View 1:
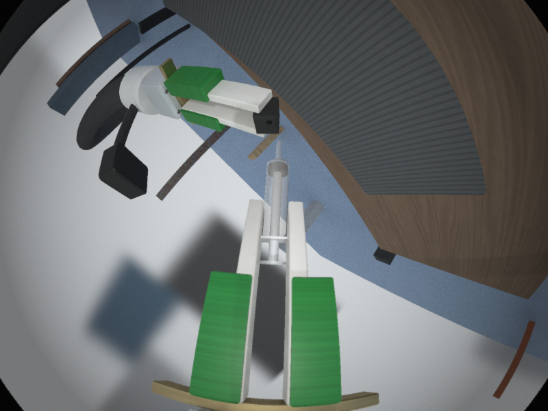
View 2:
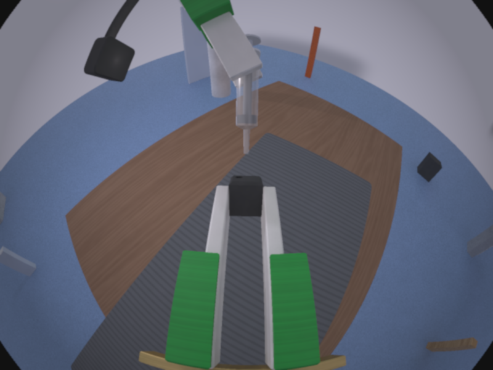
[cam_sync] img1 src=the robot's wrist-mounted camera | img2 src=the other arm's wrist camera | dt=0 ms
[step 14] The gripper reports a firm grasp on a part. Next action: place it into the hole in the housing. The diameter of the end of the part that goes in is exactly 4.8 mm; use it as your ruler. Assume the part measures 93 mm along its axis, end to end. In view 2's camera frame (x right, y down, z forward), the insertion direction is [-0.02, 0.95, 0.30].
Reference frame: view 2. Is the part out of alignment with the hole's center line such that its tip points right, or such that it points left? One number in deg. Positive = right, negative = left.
0
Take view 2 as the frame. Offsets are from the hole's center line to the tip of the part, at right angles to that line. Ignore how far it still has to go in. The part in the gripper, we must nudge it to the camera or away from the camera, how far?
To the camera, 9 mm.
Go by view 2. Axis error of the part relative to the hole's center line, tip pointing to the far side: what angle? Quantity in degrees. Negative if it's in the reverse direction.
0
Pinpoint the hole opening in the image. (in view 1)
[268, 122]
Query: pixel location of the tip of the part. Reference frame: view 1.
[279, 141]
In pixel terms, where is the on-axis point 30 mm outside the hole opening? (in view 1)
[266, 152]
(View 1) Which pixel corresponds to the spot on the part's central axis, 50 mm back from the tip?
[276, 200]
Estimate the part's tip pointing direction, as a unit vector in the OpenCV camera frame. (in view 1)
[0.05, -0.94, 0.33]
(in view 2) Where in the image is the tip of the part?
[246, 153]
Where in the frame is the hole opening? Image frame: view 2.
[238, 177]
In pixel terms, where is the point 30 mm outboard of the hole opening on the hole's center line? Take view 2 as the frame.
[239, 136]
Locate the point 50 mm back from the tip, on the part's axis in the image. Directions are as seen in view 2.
[247, 88]
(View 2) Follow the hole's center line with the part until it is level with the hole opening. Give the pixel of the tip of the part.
[245, 174]
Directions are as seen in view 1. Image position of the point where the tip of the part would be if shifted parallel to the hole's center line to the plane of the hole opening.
[280, 126]
